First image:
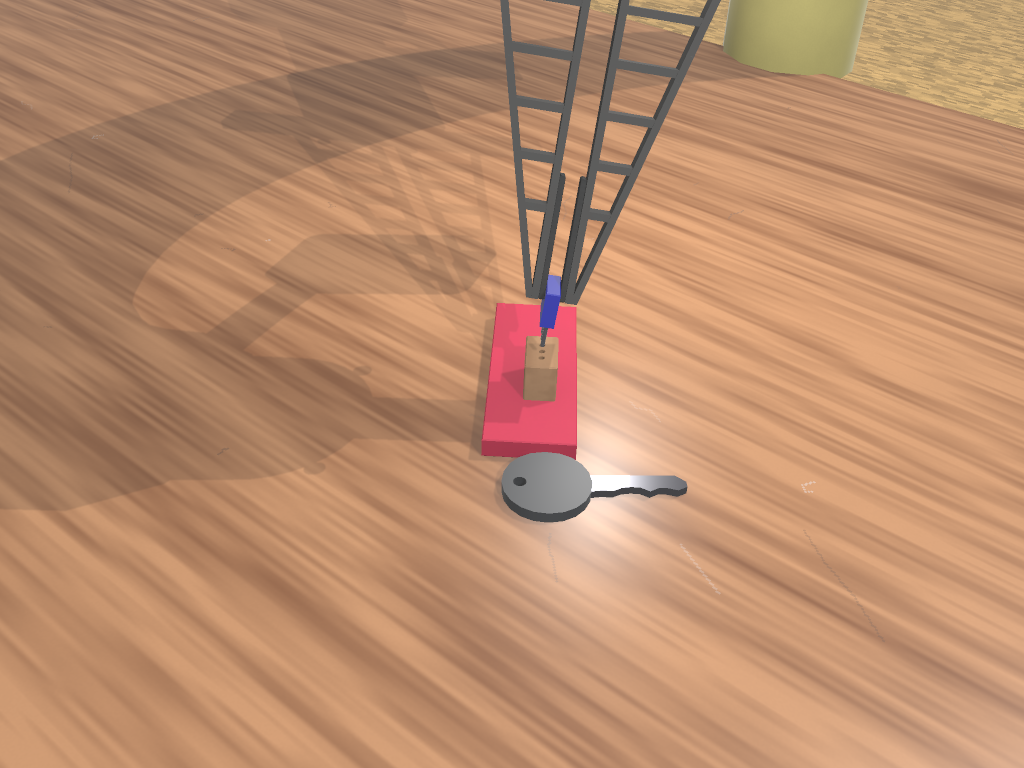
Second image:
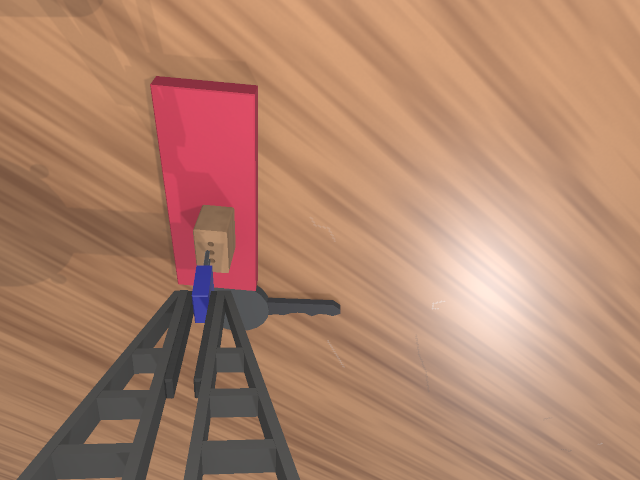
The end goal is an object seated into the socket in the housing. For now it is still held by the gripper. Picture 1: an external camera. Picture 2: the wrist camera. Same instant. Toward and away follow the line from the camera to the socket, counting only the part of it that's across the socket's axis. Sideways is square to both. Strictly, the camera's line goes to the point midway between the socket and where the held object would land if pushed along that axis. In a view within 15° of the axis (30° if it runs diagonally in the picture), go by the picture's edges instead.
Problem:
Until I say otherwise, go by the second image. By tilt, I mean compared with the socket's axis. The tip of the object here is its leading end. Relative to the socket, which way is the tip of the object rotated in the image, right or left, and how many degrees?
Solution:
Left, 6.6 degrees
